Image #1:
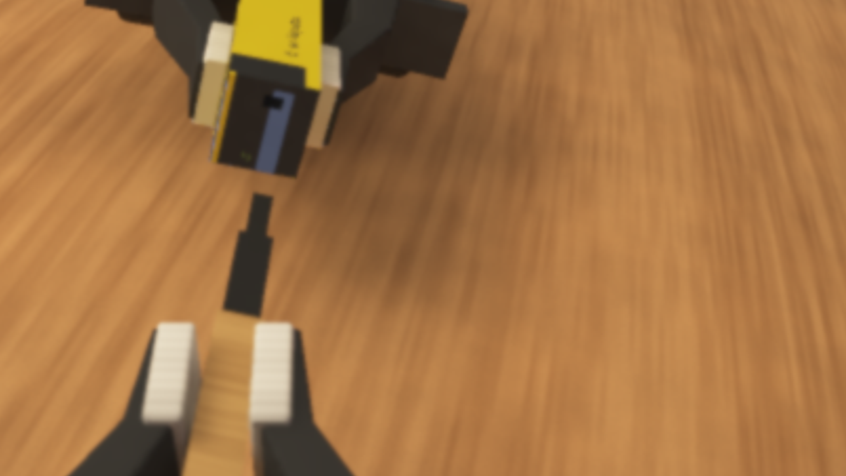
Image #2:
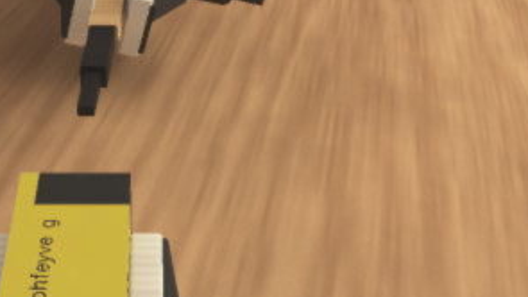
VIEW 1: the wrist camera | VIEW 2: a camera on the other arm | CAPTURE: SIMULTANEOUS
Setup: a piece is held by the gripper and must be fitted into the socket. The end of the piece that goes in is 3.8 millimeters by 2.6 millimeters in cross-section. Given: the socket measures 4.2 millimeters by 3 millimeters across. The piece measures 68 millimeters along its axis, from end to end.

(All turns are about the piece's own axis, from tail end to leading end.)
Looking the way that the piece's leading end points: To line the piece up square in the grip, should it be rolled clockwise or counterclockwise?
counterclockwise
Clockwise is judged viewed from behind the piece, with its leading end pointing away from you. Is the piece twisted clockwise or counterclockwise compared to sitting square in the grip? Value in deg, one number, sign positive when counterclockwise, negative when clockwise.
-13
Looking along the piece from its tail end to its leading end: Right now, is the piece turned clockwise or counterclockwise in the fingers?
clockwise
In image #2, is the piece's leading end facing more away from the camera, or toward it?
toward
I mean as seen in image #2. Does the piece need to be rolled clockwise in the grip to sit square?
yes
